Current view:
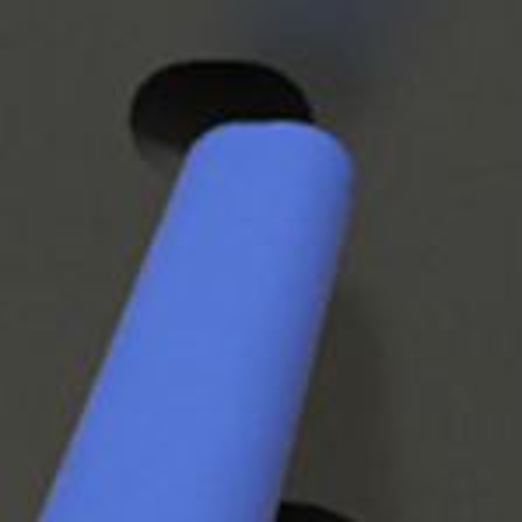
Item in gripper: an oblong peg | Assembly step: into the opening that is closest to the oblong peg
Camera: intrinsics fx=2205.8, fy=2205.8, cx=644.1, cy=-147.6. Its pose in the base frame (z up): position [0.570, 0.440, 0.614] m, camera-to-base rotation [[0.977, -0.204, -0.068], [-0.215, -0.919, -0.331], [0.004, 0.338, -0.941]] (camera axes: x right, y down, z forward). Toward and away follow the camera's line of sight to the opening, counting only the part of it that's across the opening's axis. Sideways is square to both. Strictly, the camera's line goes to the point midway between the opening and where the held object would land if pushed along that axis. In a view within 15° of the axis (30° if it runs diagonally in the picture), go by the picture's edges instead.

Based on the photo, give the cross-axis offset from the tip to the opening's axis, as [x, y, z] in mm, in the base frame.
[-3.7, 1.2, 0.0]
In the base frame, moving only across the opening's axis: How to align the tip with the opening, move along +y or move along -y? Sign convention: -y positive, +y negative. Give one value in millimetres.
-1.2
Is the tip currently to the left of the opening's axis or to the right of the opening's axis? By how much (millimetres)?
Right, 3.8 mm
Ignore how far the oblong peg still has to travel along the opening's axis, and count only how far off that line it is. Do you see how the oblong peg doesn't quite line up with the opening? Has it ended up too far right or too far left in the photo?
It's ended up too far right.
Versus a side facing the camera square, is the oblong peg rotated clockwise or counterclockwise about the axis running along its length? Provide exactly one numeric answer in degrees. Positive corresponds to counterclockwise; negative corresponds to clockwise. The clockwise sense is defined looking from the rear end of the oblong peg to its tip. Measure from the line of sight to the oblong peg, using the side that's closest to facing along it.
+19
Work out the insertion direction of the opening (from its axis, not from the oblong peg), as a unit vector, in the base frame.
[0.00, 0.00, -1.00]
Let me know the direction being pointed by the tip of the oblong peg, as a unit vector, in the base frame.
[0.00, 0.00, -1.00]
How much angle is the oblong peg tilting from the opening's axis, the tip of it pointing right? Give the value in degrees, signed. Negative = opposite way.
0
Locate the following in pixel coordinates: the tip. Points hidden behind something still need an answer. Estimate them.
(270, 176)
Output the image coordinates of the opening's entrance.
(221, 124)
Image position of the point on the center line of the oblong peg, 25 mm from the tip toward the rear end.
(189, 424)
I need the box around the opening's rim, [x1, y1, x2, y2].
[128, 59, 314, 188]
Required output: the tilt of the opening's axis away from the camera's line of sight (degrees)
29°
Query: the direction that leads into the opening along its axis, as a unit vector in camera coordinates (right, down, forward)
[0.00, -0.34, 0.94]
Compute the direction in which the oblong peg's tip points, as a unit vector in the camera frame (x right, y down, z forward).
[0.00, -0.34, 0.94]
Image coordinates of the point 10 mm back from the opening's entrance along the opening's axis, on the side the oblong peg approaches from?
(190, 204)
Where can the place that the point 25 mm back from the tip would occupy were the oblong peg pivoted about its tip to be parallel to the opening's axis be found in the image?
(189, 424)
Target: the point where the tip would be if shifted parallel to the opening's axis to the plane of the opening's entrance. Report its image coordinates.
(285, 129)
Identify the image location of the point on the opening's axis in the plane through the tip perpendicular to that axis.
(203, 171)
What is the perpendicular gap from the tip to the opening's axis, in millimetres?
3.9 mm
